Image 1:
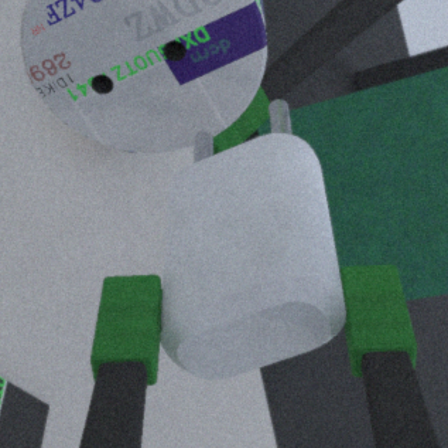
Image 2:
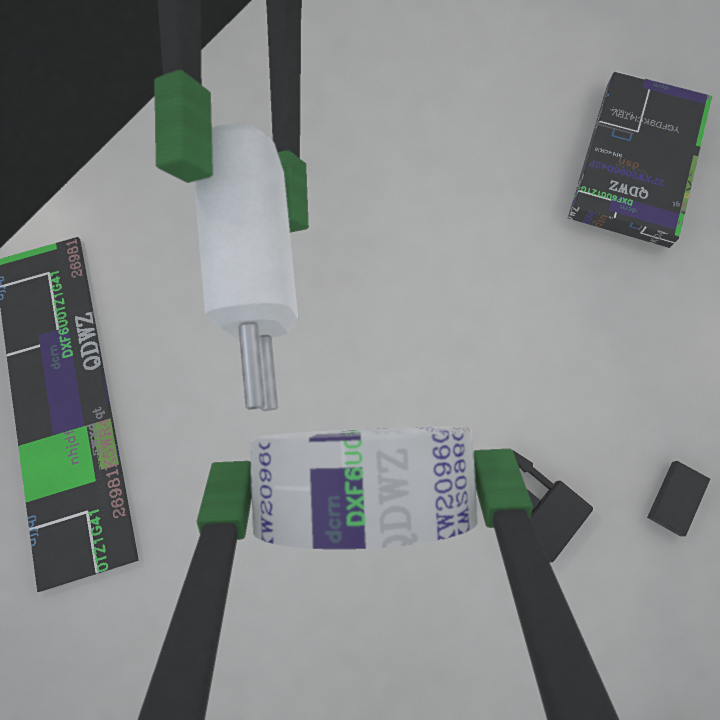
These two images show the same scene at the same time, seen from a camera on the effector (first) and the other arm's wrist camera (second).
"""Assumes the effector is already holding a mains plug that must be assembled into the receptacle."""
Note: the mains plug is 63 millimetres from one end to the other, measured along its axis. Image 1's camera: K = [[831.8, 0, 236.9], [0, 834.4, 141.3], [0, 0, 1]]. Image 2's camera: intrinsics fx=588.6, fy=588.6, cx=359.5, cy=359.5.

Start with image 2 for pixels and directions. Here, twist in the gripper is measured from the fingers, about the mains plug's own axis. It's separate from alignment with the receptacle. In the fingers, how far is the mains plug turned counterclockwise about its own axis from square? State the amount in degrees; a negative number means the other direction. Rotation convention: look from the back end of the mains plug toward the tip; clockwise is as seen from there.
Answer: +23.8

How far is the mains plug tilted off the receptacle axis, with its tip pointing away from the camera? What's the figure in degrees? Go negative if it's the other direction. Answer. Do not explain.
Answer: -1.1

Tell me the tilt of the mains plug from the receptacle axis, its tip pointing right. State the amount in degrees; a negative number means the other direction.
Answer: +3.5

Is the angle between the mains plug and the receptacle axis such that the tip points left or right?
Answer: right

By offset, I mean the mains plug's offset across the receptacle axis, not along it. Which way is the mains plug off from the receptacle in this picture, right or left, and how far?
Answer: Left, 21.1 mm

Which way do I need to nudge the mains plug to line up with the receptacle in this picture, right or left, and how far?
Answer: Right, 21.1 mm

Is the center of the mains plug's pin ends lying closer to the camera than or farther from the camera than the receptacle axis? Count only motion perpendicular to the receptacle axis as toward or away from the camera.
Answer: closer

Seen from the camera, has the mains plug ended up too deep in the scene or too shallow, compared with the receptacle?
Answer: Too shallow
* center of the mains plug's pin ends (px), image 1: (240, 122)
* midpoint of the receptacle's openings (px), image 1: (138, 68)
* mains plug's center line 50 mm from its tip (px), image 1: (250, 283)
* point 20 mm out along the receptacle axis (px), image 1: (130, 114)
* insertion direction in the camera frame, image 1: [-0.02, -0.55, 0.83]
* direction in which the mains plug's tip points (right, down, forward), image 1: [-0.03, -0.60, 0.80]
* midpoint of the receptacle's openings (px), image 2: (350, 431)
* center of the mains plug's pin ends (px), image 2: (263, 409)
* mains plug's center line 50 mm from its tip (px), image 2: (244, 203)
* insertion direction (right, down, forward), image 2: [0.05, 0.99, -0.09]
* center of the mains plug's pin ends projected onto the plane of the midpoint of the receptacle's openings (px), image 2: (264, 438)
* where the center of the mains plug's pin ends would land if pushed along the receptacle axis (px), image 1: (239, 107)

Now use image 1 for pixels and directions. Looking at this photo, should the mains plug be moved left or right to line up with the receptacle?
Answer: It should be moved left.

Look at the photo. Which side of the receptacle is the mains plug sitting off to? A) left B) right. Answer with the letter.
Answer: B
